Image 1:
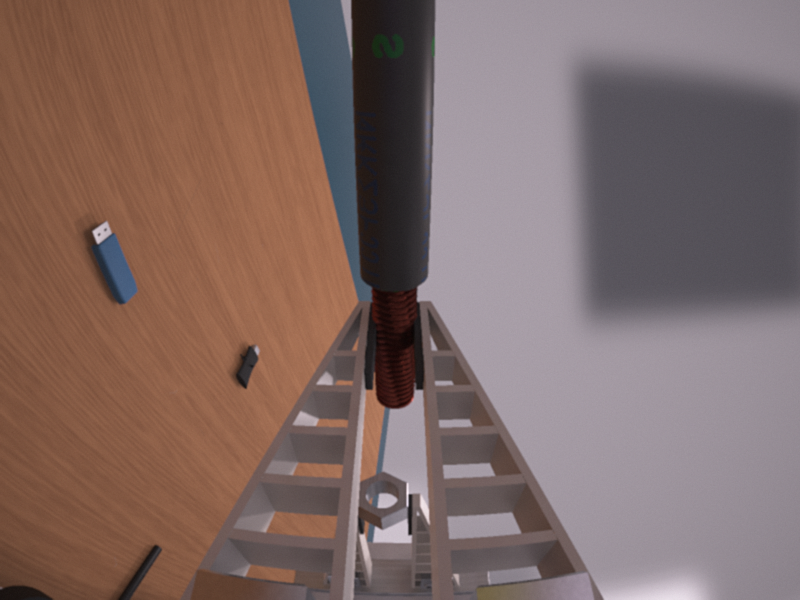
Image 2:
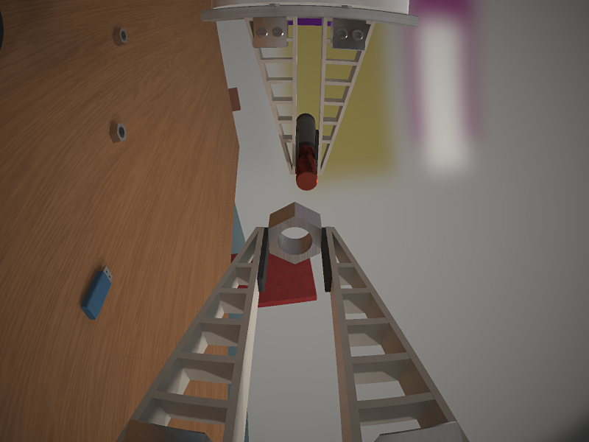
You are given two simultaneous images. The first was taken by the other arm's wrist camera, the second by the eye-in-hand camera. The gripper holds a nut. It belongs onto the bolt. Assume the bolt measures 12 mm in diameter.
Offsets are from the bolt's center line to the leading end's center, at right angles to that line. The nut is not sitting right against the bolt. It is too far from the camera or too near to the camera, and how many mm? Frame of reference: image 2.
Too near to the camera, by 6.0 mm.
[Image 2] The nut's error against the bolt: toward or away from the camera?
Toward
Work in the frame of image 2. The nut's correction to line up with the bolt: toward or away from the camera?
Away
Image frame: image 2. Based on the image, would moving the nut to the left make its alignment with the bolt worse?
Yes
